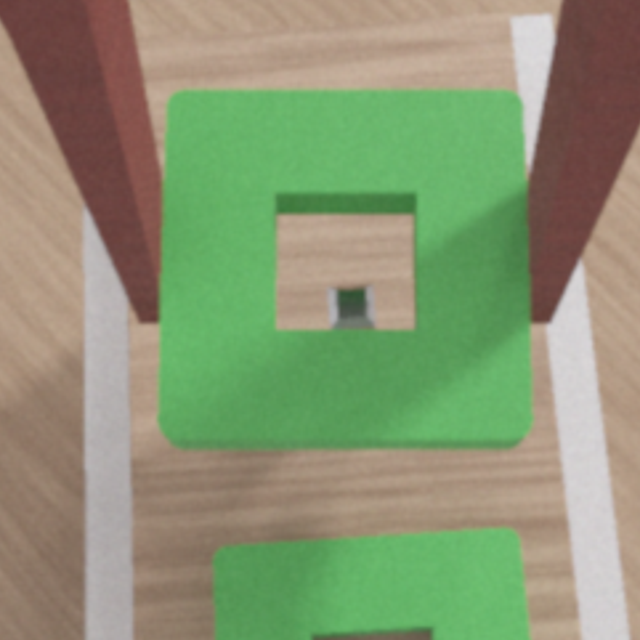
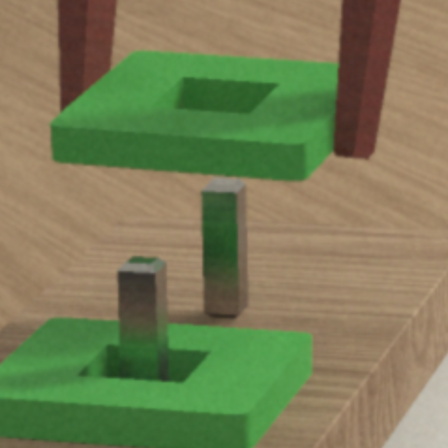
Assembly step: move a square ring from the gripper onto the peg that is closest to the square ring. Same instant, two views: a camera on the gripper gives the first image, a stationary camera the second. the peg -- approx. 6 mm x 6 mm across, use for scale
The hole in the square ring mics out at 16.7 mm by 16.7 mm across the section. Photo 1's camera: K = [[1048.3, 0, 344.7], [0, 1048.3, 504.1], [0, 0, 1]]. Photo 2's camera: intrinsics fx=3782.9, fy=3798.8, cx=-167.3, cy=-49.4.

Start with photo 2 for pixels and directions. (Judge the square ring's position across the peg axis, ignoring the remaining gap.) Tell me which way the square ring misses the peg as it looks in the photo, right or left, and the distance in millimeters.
Left, 1 millimeter
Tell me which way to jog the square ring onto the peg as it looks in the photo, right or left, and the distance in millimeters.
Right, 1 millimeter
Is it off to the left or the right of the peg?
left
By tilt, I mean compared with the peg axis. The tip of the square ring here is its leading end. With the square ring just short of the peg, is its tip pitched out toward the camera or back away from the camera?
Back away from the camera
